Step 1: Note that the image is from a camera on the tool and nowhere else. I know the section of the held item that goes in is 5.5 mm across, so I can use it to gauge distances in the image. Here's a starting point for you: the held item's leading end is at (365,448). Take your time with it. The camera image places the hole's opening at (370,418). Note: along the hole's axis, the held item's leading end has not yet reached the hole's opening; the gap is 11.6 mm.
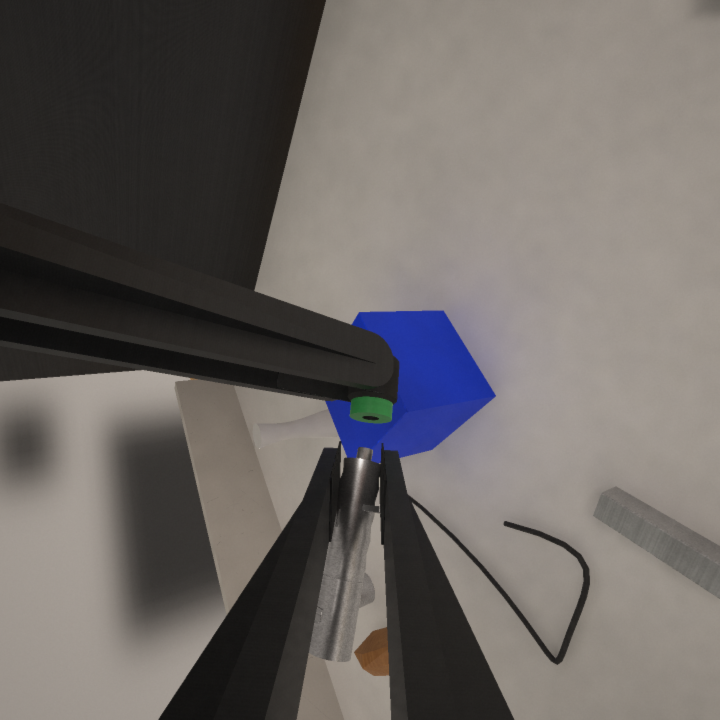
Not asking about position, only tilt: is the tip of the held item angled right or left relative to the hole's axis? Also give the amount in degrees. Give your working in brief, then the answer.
Tip at (365,448)
50 mm back along its center line: (337,606)
If it were straight, that would be at (351,608)
The difference has a component of 14.2 px left
At about 3.19 px/mm, that's 14.2 / 3.19 = 4.5 mm
Its back end leans asin(4.5 / 50) = 5° that way, so its tip points right
Final answer: 5° right

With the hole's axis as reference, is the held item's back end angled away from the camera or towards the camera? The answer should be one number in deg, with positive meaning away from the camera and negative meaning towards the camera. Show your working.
Tip at (365,448)
50 mm back along its center line: (337,606)
If it were straight, that would be at (351,608)
The difference has a component of 0.4 px towards the camera
At about 0.56 px/mm, that's 0.4 / 0.56 = 0.7 mm
Its back end leans asin(0.7 / 50) = 1° that way, so its tip points away from the camera
Final answer: -1

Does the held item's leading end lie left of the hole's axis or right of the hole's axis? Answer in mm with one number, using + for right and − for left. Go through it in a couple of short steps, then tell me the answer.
Tip at (365,448), hole at (370,418)
Gap along the axis ≈ 11.6 mm
Pushed straight in, it lands at (368,417)
Its miss has a component of 2.2 px left
Scale that way ≈ 2.72 px/mm
Offset = 2.2 / 2.72 = 0.8 mm
Final answer: -0.8
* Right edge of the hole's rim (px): (379,418)
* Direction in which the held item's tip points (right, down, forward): [0.19, -0.91, 0.37]
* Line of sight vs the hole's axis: 76°
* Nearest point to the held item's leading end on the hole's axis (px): (367,449)
